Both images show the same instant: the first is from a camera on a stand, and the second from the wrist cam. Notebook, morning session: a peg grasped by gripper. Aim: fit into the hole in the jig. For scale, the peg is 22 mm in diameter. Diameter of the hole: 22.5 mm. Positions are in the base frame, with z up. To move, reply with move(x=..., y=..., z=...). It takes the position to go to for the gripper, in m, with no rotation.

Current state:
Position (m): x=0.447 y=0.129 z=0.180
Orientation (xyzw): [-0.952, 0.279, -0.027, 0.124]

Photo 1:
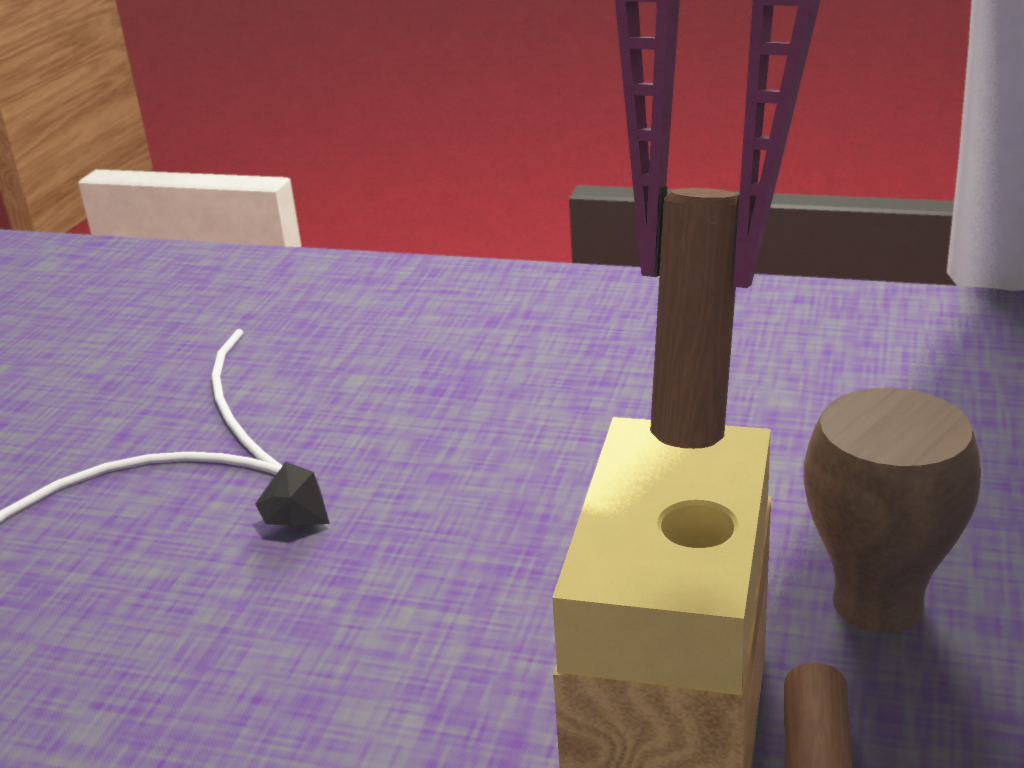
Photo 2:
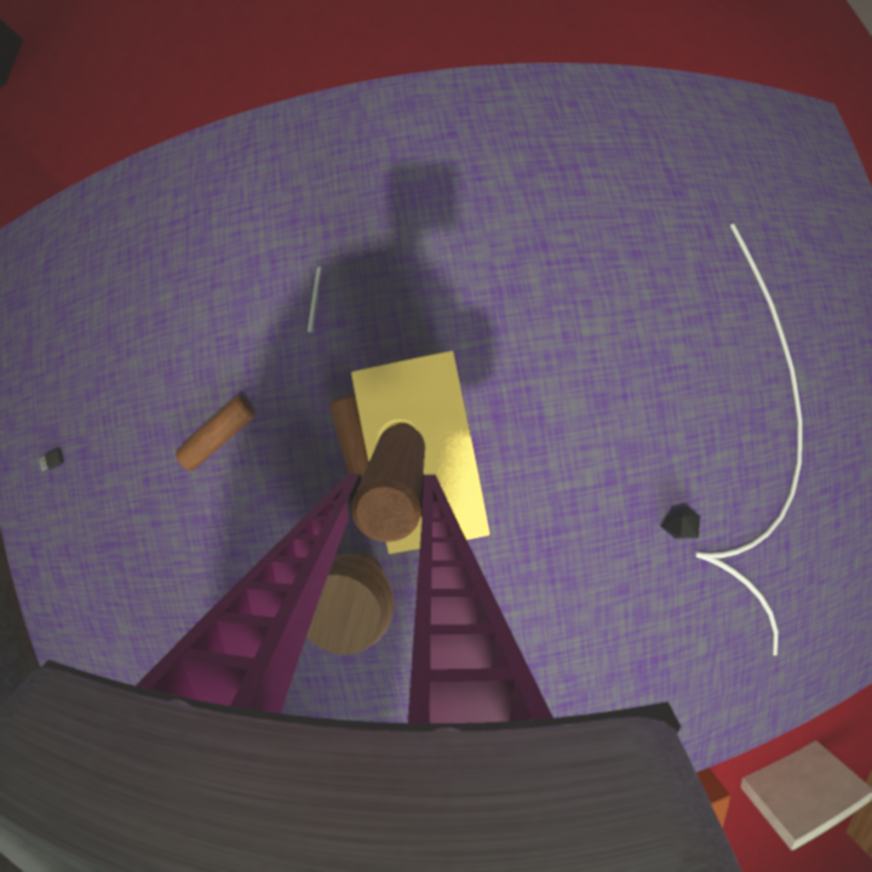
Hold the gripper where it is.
move(x=0.447, y=0.129, z=0.180)
